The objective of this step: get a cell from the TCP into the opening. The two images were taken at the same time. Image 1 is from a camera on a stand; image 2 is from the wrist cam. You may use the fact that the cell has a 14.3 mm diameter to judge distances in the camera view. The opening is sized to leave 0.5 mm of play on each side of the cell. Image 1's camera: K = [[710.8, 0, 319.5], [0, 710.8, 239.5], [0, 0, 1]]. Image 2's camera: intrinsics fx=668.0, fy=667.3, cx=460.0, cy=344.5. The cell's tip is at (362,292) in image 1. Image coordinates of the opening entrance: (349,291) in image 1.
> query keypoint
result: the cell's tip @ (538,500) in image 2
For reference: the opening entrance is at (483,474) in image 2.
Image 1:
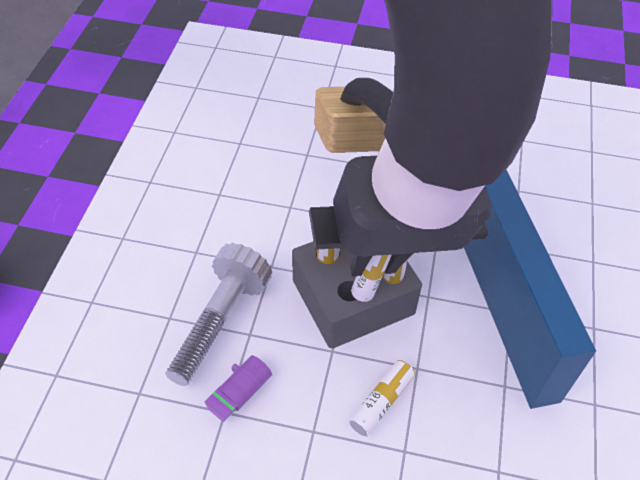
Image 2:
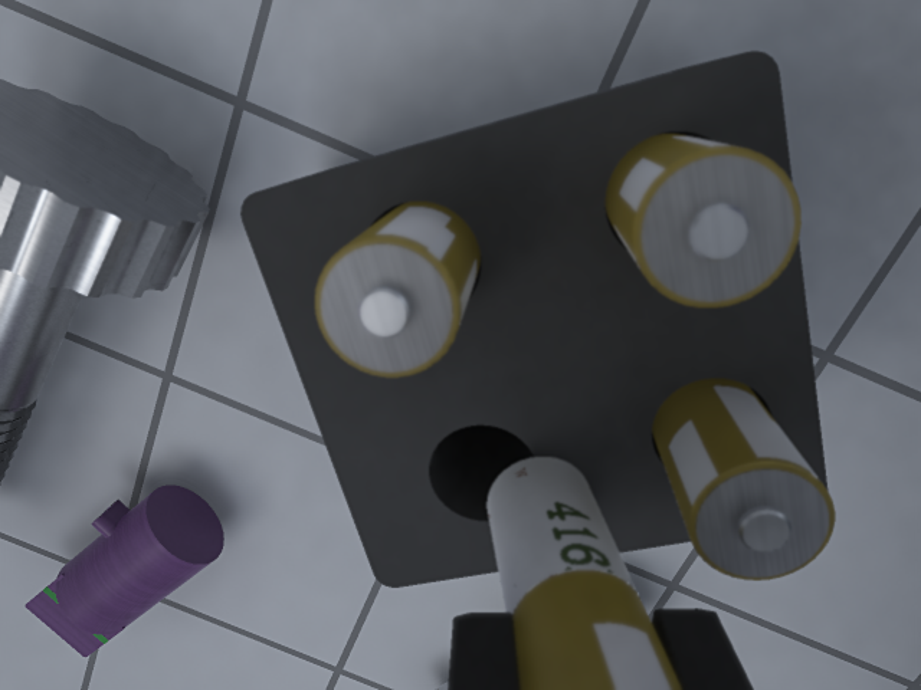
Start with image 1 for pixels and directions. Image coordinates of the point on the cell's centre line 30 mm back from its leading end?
(374,264)

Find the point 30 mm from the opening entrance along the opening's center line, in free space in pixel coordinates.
(351,263)

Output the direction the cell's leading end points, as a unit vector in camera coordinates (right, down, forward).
[-0.18, 0.61, 0.77]

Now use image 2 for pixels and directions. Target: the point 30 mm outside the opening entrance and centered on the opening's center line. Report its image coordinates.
(460,634)

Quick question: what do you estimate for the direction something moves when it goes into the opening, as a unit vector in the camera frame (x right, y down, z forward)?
[0.11, -0.34, 0.94]

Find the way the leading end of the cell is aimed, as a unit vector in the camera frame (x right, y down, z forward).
[-0.07, -0.34, 0.94]

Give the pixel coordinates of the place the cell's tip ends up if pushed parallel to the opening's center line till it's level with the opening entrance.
(538,496)

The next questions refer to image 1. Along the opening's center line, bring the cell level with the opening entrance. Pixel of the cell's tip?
(362,293)

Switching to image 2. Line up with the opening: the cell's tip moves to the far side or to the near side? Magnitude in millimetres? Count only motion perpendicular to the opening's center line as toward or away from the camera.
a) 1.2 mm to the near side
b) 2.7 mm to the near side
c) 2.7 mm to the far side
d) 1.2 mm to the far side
b

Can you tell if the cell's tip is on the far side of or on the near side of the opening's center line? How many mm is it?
Far side, 2.7 mm

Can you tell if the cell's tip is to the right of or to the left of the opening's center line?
Right

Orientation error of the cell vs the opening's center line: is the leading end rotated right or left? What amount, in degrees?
Left, 10 deg

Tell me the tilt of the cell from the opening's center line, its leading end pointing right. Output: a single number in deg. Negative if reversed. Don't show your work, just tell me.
-10
